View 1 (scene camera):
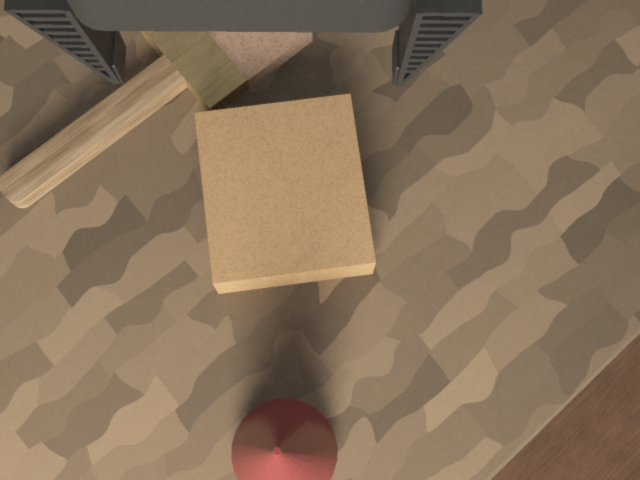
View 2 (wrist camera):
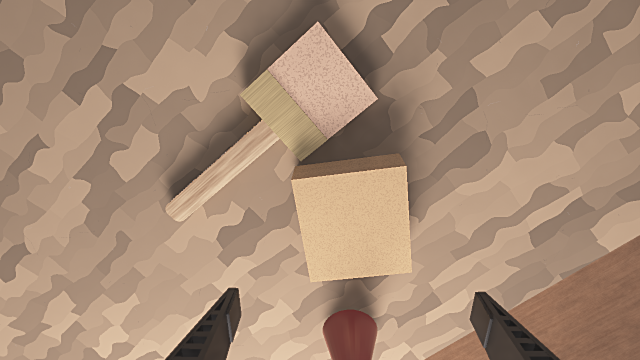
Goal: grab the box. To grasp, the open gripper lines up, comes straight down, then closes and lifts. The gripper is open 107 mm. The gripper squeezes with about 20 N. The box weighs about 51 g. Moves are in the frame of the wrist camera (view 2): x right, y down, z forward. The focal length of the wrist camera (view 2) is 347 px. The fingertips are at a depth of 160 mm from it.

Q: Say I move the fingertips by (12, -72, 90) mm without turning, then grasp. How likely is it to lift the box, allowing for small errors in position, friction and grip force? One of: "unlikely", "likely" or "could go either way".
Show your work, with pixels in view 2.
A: Open fingertips: (285, 158) and (433, 159)
Their height above the table: 17 mm
Way in: clear.
The fingers overlap it by 11 mm from their tips.
They meet a corner or a slope.
That's too steep for friction to hold.
Answer: unlikely

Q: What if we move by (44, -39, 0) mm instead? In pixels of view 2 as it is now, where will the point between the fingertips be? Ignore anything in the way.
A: (450, 218)

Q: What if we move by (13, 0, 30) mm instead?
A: (372, 283)

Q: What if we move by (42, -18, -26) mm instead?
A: (471, 280)

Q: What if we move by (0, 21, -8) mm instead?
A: (356, 356)

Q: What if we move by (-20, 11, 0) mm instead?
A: (312, 327)

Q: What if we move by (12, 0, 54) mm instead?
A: (366, 272)
